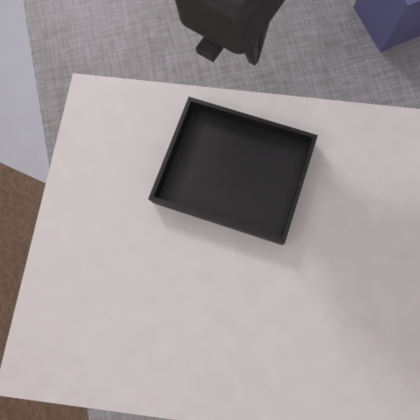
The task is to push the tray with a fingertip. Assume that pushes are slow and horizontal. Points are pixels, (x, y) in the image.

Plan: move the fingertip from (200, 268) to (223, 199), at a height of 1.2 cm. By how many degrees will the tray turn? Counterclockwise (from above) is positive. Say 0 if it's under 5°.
0
